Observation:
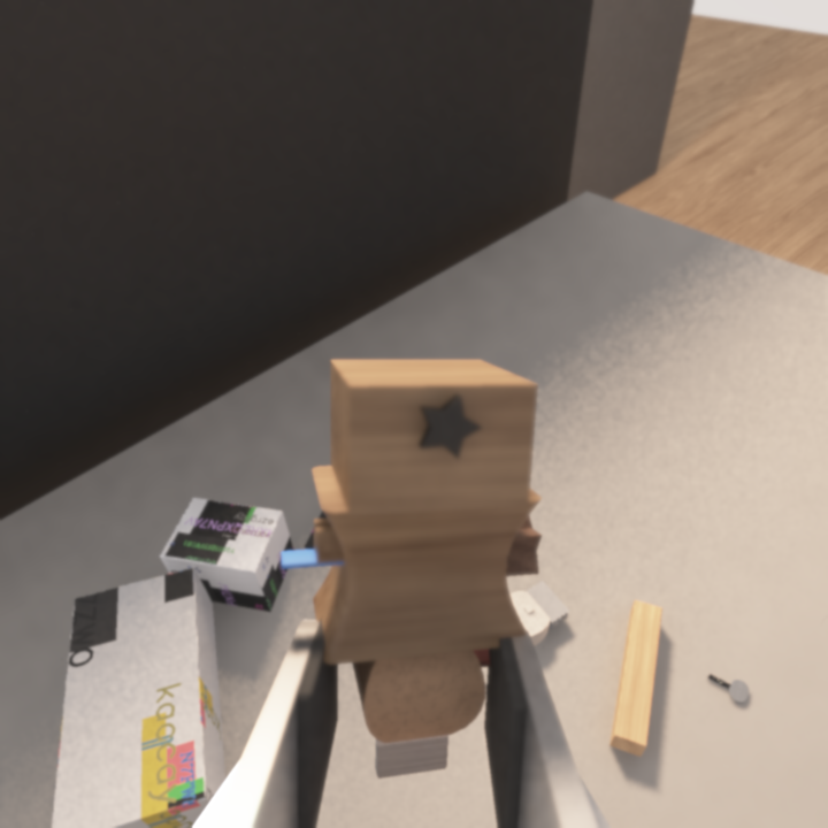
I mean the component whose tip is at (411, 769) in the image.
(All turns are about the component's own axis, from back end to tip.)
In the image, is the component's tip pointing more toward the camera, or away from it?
away

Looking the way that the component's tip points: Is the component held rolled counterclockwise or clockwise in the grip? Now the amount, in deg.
counterclockwise, 14°
